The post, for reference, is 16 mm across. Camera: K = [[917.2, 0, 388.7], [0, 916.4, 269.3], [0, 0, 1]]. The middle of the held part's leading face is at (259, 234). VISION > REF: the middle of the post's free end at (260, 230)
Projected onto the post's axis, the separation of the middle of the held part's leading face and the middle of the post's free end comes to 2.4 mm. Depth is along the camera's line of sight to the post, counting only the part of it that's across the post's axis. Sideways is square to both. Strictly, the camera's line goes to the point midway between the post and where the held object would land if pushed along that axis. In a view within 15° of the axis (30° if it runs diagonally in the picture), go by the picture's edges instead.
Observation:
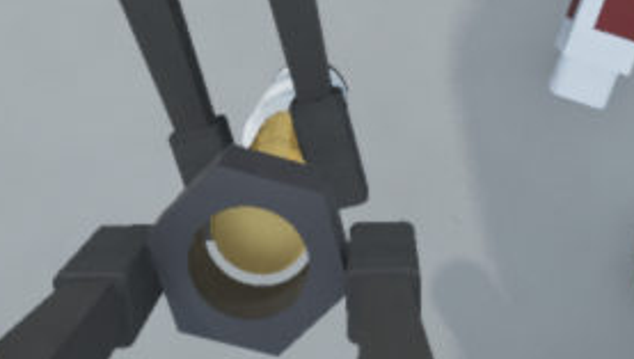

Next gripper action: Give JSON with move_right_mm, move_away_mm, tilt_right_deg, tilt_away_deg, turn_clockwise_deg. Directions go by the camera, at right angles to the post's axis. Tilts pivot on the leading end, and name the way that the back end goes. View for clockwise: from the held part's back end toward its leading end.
{"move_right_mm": -0.2, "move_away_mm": 0.3, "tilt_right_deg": 0, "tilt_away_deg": 0, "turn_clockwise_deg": 0}
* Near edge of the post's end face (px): (275, 188)
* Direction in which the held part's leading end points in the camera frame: [-0.01, -0.35, 0.94]
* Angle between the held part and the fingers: 0°
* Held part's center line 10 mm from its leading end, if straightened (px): (251, 256)
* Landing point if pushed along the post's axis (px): (261, 229)
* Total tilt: 0°
